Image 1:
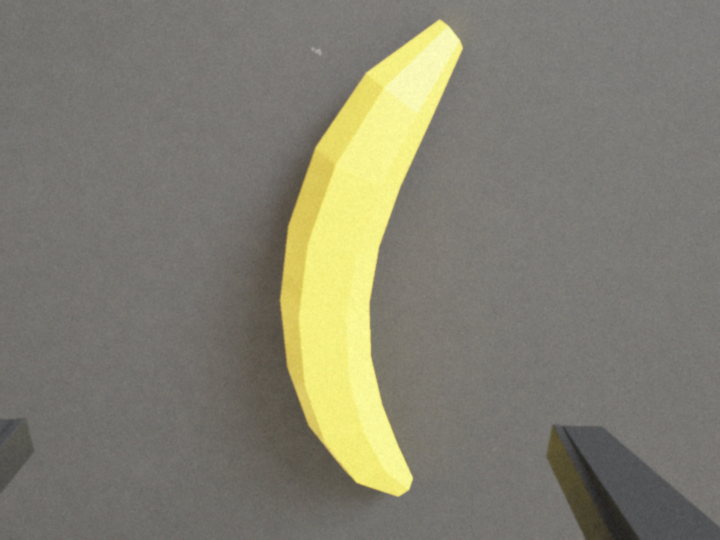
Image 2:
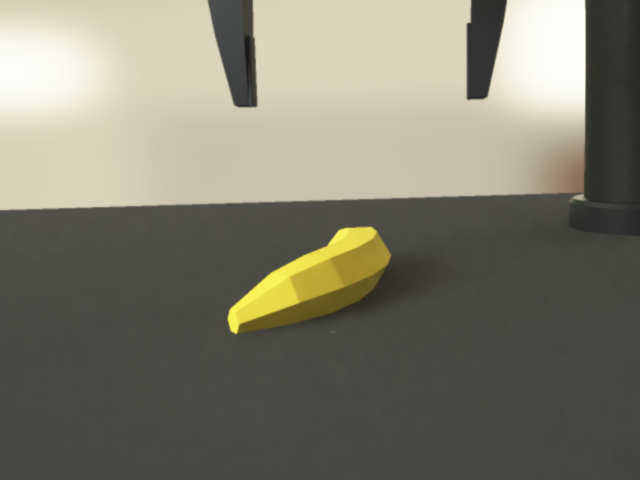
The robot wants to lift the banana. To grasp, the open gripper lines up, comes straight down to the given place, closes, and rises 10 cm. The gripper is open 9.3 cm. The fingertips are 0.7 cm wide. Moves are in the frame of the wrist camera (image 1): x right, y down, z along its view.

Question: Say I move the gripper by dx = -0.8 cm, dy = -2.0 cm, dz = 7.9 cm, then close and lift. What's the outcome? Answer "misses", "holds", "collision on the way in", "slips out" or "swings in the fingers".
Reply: holds

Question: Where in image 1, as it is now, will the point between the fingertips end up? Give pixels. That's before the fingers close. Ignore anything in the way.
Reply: (298, 300)
